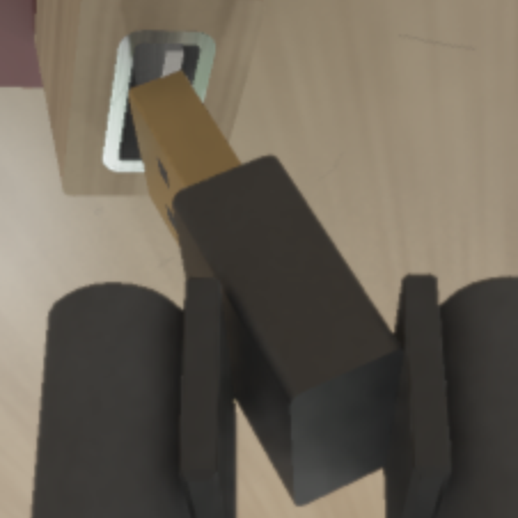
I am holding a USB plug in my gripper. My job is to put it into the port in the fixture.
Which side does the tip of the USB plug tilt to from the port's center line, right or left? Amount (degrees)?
Left, 14°
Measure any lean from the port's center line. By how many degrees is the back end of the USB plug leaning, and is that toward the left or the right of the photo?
14°, toward the right.
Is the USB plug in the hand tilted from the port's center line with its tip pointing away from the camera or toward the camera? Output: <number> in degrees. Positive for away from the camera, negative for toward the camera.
1
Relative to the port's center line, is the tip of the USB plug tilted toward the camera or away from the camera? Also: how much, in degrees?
Away, 1°
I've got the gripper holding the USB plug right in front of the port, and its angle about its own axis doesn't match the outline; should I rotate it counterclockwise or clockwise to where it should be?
Rotate it 15° clockwise.
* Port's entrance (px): (156, 106)
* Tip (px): (164, 135)
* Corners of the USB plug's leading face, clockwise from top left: (125, 87), (181, 66), (197, 176), (148, 196)
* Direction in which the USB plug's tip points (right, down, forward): [-0.46, -0.80, 0.39]
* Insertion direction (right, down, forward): [-0.23, -0.89, 0.40]
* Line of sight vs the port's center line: 46°
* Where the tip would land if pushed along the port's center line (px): (157, 106)
